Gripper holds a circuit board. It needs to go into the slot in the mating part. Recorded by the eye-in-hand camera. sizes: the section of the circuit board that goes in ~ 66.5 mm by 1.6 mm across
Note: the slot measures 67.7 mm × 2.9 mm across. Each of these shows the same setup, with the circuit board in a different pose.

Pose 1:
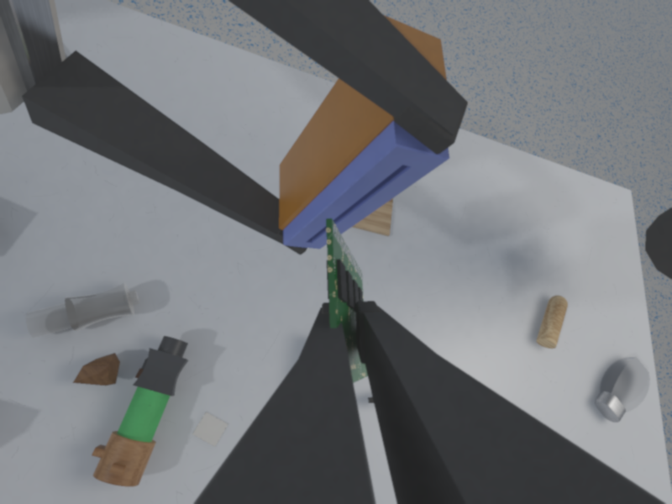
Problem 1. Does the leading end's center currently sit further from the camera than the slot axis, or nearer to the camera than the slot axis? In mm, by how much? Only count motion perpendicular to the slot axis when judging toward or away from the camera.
further, 2.6 mm
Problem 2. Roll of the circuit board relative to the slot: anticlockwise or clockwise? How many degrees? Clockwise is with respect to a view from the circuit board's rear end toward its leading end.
anticlockwise, 37 deg
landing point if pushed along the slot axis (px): (346, 215)
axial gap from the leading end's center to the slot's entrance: 12.9 mm

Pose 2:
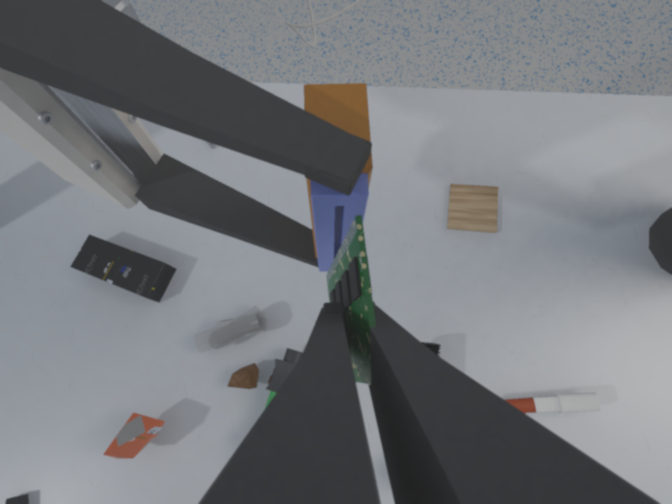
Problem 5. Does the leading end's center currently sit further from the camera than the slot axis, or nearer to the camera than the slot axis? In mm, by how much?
nearer, 18.4 mm
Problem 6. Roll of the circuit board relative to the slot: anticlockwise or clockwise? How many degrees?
clockwise, 7 deg
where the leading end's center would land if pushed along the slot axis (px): (338, 225)
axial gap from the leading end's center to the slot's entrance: 9.7 mm

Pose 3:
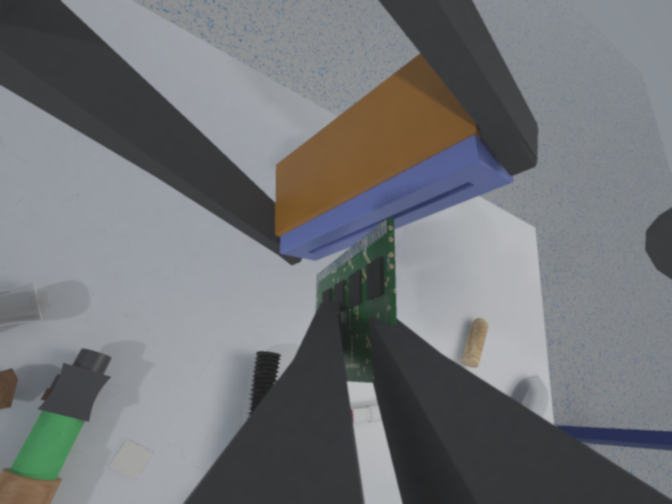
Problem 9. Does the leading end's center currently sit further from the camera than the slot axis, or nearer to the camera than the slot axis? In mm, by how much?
further, 10.5 mm
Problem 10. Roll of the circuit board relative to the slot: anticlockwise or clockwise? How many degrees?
anticlockwise, 22 deg
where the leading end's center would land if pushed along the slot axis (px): (346, 238)
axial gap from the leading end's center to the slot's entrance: 4.8 mm
